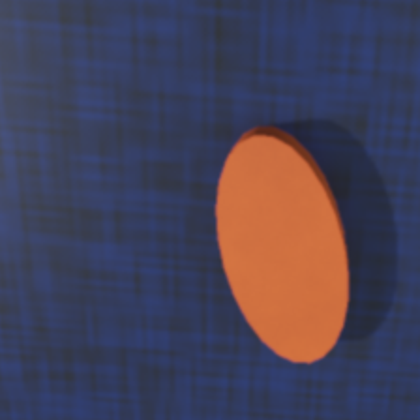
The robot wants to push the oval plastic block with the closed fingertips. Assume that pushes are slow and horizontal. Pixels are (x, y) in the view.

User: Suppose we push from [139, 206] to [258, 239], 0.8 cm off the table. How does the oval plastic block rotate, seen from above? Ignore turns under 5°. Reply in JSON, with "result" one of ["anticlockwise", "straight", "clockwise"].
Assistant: {"result": "straight"}

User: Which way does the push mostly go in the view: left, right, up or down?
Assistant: right
